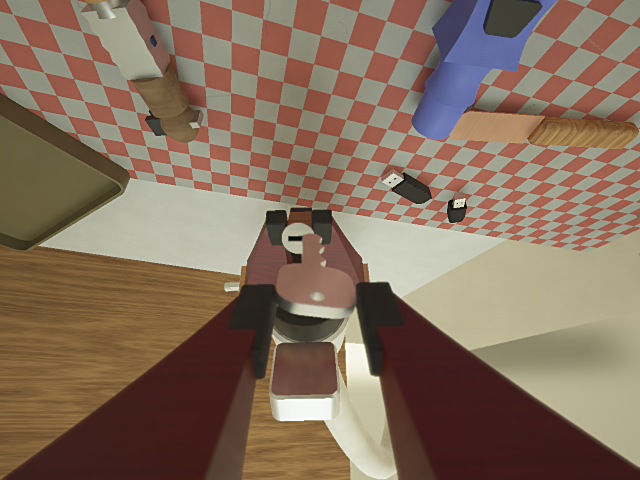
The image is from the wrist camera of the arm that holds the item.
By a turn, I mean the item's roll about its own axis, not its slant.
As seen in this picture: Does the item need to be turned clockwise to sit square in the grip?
No
